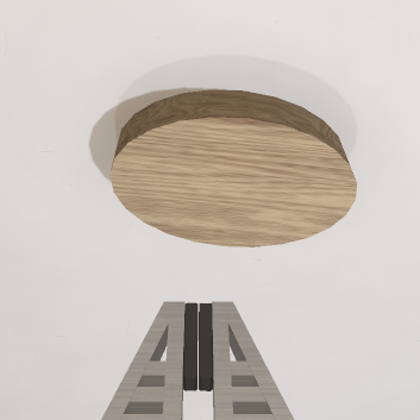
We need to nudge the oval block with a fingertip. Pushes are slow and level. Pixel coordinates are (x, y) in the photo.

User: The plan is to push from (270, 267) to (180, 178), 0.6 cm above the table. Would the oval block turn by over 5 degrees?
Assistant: Yes.
